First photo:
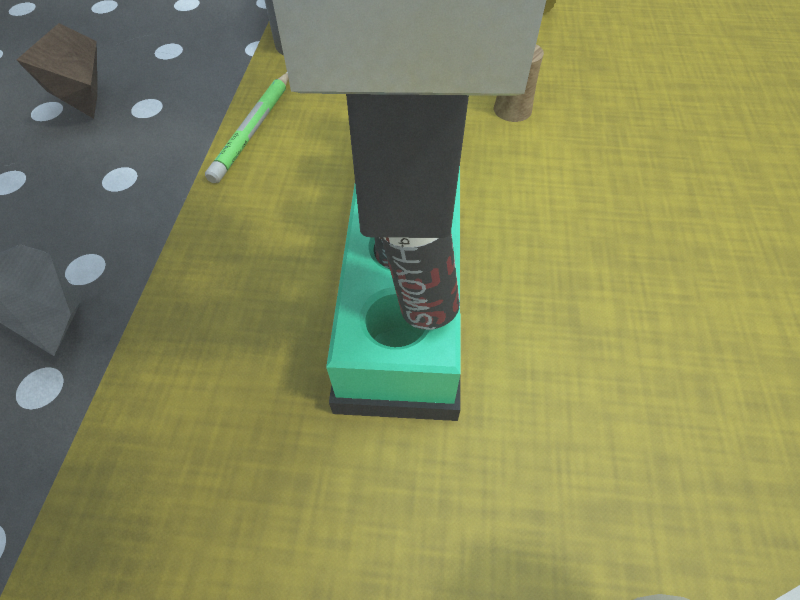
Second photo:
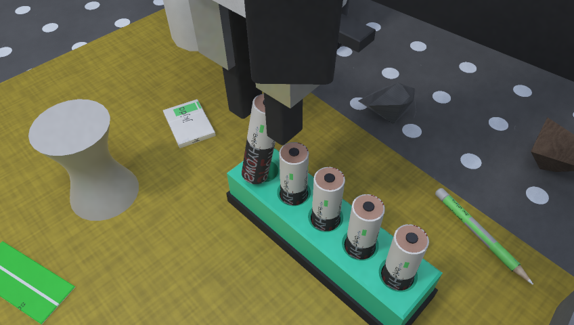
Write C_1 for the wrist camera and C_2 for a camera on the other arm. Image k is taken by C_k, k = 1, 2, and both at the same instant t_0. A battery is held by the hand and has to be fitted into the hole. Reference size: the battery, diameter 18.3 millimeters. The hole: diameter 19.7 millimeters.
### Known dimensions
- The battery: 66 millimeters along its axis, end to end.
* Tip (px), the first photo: (430,306)
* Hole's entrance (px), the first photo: (396,317)
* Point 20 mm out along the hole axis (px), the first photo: (394,280)
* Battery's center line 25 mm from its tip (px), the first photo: (419,249)
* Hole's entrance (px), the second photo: (264,169)
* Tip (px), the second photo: (254,174)
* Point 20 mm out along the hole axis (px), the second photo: (263,150)
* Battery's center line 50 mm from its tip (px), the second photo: (264,121)
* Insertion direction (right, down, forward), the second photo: [0.01, 0.64, 0.77]
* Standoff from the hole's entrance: 5 mm
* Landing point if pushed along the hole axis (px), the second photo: (255,178)
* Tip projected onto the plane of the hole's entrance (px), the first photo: (429,314)
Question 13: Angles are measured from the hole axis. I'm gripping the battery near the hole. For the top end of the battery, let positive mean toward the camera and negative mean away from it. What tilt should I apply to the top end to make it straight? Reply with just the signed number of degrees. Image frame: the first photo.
6
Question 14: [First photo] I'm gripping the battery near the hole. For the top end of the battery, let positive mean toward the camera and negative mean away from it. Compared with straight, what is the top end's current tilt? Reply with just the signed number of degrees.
-6
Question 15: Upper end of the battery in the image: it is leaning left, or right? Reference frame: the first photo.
left
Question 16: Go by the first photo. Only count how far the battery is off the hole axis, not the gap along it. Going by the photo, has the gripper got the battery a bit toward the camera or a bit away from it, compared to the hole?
A bit away from the camera, 1 mm.
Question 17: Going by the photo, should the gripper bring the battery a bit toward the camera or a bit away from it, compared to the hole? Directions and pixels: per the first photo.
A bit toward the camera, 1 mm.
